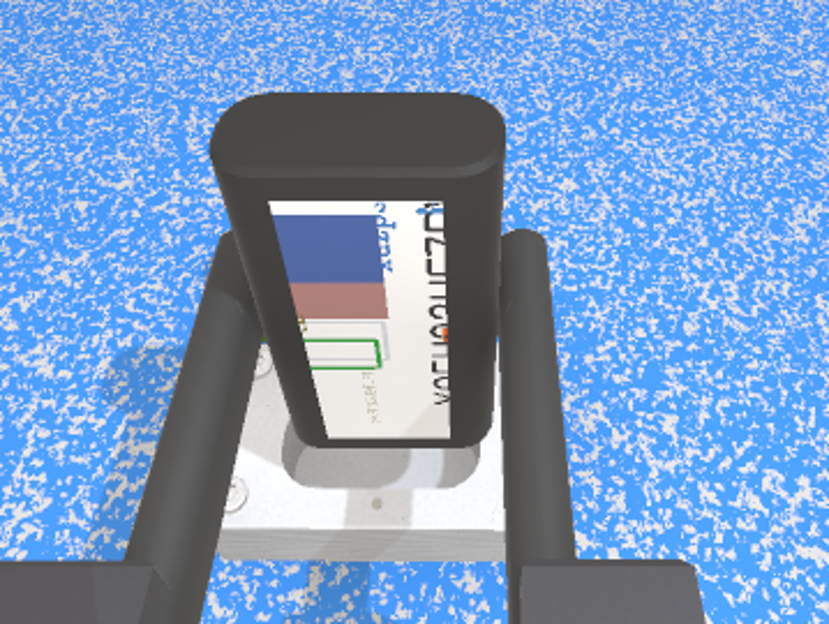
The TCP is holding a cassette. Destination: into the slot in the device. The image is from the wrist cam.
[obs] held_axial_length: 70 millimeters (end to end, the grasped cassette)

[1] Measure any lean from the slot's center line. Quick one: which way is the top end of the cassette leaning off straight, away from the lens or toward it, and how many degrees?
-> Away from the lens, 2°
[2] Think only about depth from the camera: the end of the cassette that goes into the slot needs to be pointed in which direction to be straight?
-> Away from the camera
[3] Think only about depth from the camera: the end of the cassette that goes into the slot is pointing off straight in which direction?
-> Toward the camera
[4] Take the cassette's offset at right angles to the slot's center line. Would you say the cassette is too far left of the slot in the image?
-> No
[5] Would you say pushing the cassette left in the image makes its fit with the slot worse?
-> No
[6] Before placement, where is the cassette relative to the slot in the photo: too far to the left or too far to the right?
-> It's too far to the right.
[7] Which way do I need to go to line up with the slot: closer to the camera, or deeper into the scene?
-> Deeper into the scene.
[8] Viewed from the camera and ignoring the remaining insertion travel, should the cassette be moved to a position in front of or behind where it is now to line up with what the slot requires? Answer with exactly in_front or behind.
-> behind
